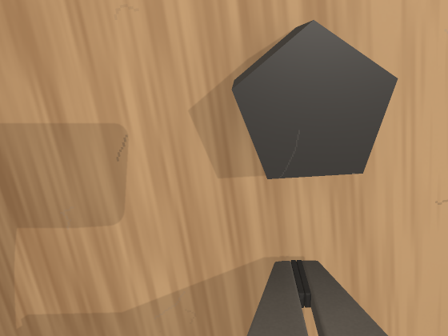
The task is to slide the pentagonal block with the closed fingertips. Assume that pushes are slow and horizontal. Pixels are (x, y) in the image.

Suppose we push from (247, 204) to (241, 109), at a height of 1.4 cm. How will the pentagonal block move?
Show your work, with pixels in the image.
In the image, it goes mostly up.
The center of mass is at (304, 102).
The push's line passes left of the center of mass.
Pushing up, left of the center of mass, turns it clockwise.
Answer: It slides, and turns clockwise by about 30° (seen from above).
